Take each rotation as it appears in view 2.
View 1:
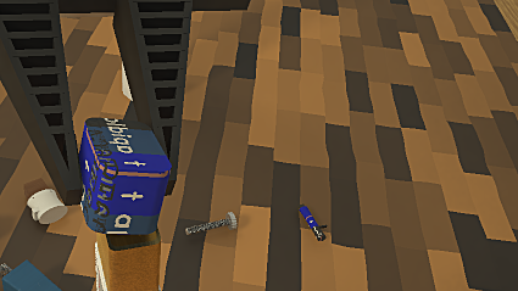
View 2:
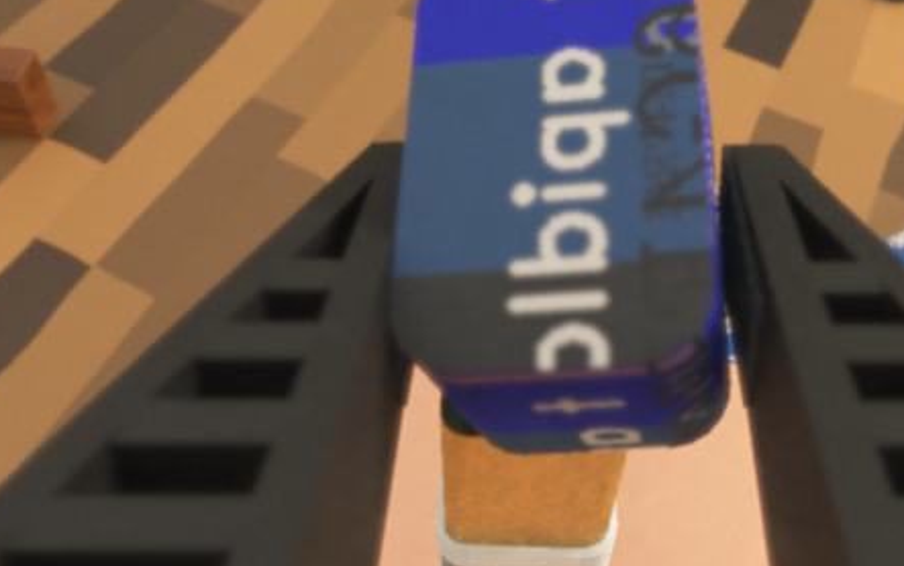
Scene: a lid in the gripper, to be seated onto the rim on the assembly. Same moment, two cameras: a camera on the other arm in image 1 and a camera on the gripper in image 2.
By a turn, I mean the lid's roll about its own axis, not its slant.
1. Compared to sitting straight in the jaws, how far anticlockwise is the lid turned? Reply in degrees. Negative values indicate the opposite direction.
1
